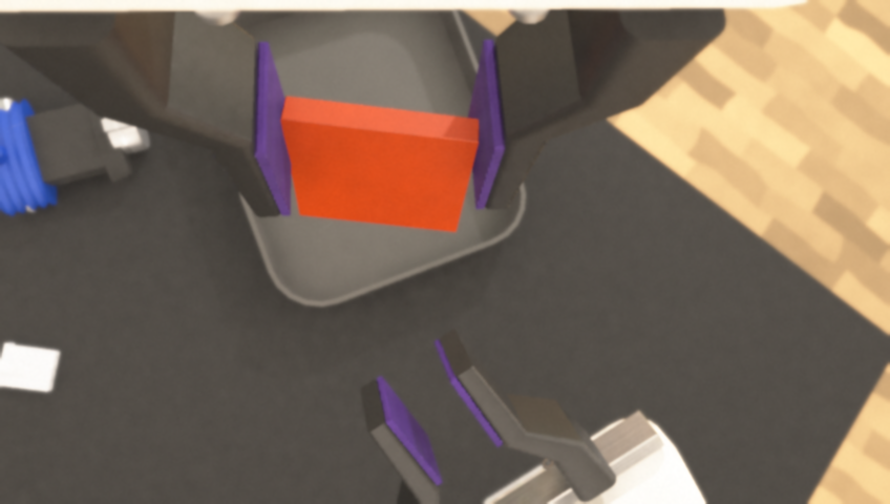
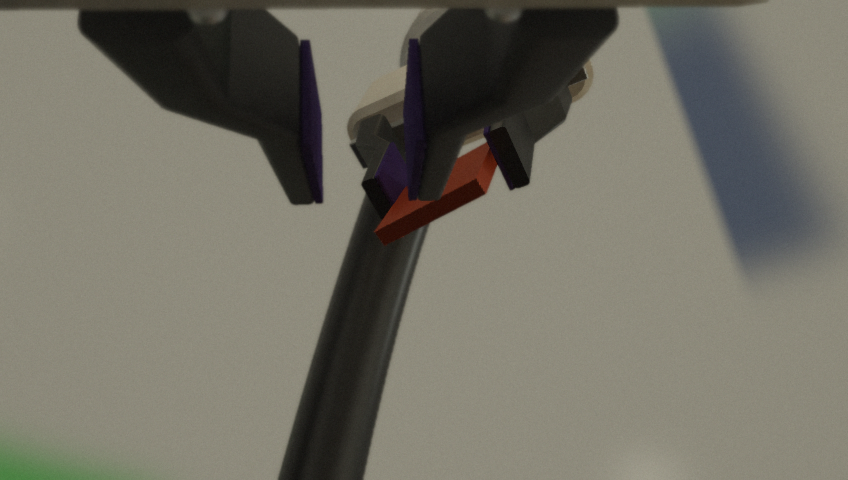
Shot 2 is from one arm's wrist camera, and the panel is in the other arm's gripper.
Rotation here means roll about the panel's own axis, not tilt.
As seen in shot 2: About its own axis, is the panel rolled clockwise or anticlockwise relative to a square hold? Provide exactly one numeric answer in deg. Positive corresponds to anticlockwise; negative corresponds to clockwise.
8
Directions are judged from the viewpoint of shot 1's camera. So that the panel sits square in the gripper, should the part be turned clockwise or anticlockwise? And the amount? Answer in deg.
8° anticlockwise
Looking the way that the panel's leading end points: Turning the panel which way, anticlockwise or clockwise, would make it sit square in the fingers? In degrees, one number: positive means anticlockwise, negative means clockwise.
8
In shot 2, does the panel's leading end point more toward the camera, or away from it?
Toward
